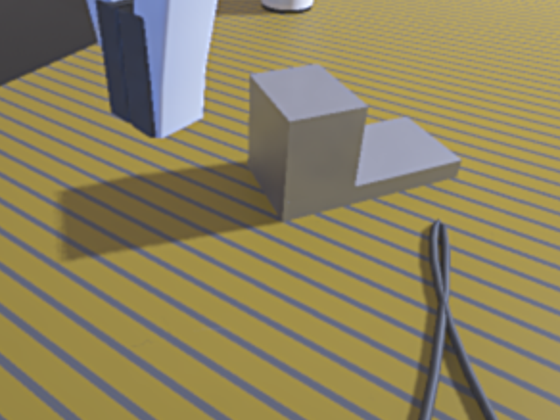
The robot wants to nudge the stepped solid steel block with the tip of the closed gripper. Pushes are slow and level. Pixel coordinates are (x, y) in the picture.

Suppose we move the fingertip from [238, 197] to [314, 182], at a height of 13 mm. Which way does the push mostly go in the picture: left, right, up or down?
right

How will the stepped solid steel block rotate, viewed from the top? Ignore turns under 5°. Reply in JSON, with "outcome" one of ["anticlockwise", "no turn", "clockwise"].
{"outcome": "anticlockwise"}
